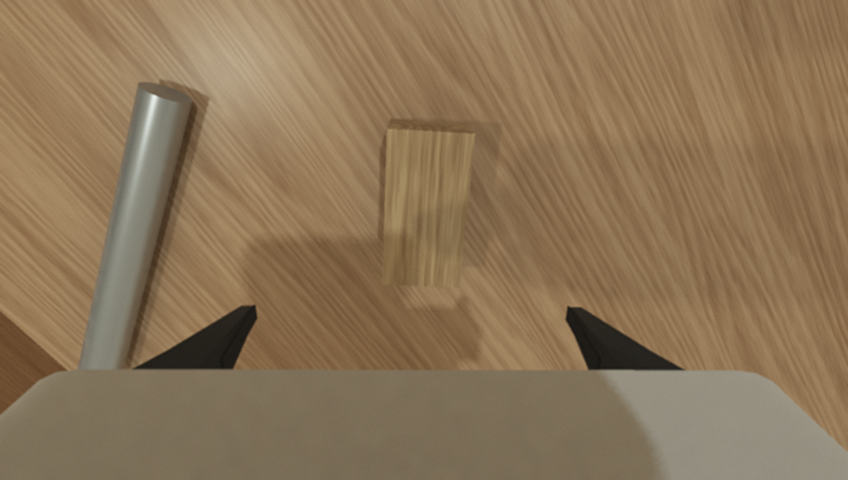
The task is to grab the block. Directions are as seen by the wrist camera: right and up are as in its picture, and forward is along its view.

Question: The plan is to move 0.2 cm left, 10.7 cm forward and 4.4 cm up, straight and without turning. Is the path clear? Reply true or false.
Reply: false

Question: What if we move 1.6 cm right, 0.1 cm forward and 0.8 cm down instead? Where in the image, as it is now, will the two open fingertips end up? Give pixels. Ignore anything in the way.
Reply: [319, 341] and [627, 342]

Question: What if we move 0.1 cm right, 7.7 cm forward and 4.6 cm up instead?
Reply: [321, 176] and [514, 178]
